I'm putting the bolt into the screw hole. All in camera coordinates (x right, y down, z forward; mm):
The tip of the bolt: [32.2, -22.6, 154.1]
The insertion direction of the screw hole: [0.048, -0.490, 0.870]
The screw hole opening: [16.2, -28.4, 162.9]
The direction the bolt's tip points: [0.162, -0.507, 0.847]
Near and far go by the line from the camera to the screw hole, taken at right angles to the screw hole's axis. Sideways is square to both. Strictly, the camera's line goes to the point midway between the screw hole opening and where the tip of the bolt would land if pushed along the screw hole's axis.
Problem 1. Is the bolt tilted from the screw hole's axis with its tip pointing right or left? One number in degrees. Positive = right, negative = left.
6.7
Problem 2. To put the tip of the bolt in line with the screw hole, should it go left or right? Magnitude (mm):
Left, 15.5 mm
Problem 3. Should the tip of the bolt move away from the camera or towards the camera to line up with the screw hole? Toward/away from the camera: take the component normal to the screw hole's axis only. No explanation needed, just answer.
Towards
